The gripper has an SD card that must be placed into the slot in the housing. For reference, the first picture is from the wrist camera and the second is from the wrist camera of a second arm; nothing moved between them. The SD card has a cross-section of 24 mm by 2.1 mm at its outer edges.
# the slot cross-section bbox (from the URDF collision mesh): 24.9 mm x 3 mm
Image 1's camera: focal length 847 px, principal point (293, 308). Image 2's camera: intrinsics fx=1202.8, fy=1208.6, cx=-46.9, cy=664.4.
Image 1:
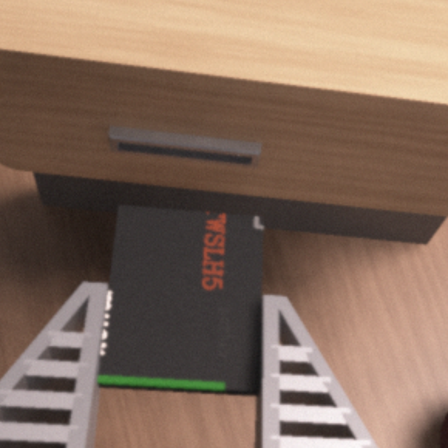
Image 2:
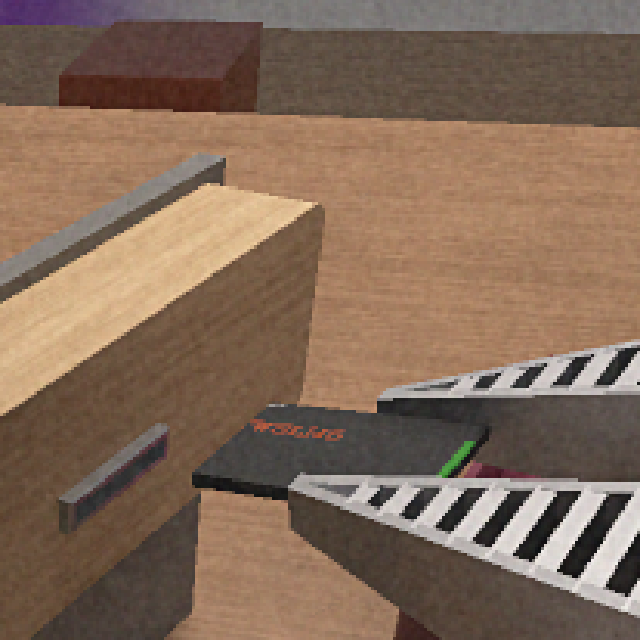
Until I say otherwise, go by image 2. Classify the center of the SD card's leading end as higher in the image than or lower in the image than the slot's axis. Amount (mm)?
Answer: Higher, 10.2 mm

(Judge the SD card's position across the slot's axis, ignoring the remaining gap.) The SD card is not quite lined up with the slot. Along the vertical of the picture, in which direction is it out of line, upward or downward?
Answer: Upward

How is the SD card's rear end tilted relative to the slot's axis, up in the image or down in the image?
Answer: Up

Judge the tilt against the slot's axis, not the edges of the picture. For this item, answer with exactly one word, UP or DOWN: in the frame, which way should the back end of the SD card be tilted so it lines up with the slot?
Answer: DOWN

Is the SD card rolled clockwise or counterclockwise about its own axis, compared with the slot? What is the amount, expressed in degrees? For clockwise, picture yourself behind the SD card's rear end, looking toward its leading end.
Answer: 0.0 degrees

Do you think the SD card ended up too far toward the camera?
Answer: Yes

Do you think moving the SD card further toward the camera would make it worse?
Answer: Yes

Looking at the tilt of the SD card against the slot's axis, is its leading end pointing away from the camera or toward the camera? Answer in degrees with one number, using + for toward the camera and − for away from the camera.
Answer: -4.1

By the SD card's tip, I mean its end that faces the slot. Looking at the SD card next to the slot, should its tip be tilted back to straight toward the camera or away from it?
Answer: Its tip should be tilted back toward the camera.
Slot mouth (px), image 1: (185, 153)
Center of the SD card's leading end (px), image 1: (191, 213)
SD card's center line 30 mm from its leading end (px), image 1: (180, 377)
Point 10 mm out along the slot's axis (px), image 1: (180, 201)
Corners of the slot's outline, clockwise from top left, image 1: (116, 141), (252, 157), (250, 164), (117, 150)
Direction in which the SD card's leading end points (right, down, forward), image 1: [0.00, -0.88, 0.48]
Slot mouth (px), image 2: (122, 479)
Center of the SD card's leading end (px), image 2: (232, 442)
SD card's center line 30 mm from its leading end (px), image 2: (440, 469)
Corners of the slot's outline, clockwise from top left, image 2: (76, 507), (165, 437), (164, 453), (76, 524)
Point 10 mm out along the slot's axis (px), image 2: (177, 498)
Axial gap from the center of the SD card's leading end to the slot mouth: 17.2 mm
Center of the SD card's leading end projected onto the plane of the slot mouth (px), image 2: (132, 411)
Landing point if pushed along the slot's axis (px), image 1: (200, 124)
